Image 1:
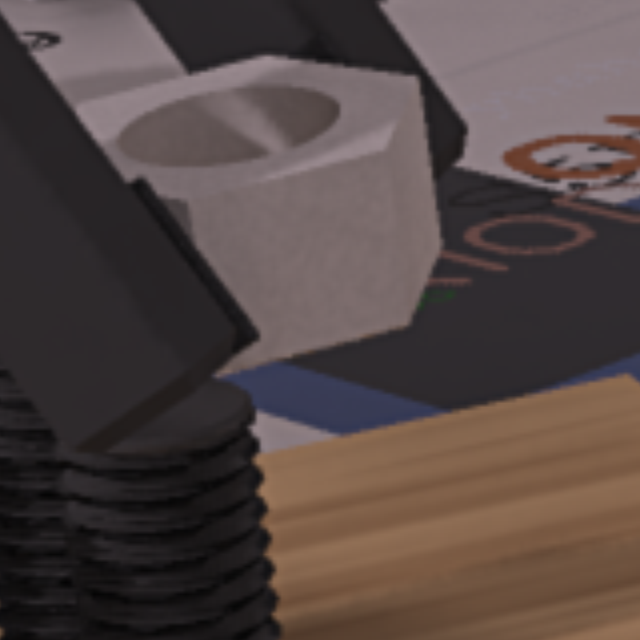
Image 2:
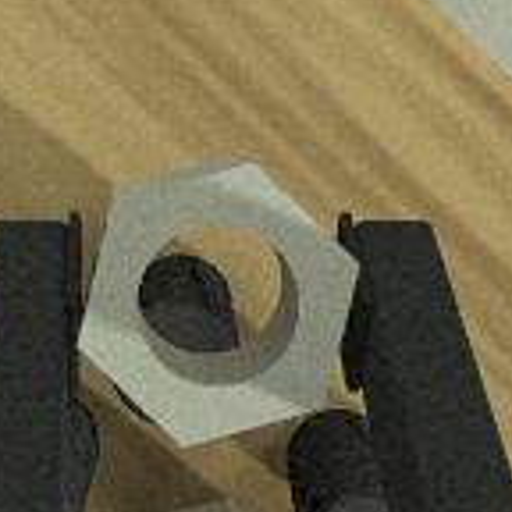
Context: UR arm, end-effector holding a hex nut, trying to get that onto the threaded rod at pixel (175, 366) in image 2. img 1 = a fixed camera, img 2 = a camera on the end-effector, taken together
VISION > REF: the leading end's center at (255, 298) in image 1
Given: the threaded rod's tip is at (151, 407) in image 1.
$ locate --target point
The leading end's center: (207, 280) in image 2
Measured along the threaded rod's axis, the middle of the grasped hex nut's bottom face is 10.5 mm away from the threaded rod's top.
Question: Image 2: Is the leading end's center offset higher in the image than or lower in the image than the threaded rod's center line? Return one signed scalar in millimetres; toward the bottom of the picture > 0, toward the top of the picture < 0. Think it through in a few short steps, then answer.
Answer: Leading end at (207, 280), threaded rod at (175, 366)
Gap along the axis ≈ 10.5 mm
Pushed straight on, it lands at (207, 264)
Its miss has a component of 102.1 px toward the top of the picture
Scale that way ≈ 8.34 px/mm
Offset = 102.1 / 8.34 = 12.2 mm
Answer: -12.2
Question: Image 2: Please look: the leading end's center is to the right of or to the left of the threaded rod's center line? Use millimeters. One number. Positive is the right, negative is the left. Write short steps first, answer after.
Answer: Leading end at (207, 280), threaded rod at (175, 366)
Gap along the axis ≈ 10.5 mm
Pushed straight on, it lands at (207, 264)
Its miss has a component of 31.8 px to the right
Scale that way ≈ 8.39 px/mm
Offset = 31.8 / 8.39 = 3.8 mm
Answer: 3.8
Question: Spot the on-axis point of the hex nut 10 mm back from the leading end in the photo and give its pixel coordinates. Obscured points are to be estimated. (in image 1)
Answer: (235, 172)
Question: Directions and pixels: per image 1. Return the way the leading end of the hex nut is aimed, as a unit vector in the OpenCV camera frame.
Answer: [0.15, 0.88, 0.45]
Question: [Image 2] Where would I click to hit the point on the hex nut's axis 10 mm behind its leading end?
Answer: (215, 298)
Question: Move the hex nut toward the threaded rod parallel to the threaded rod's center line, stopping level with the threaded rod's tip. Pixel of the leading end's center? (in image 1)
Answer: (271, 433)
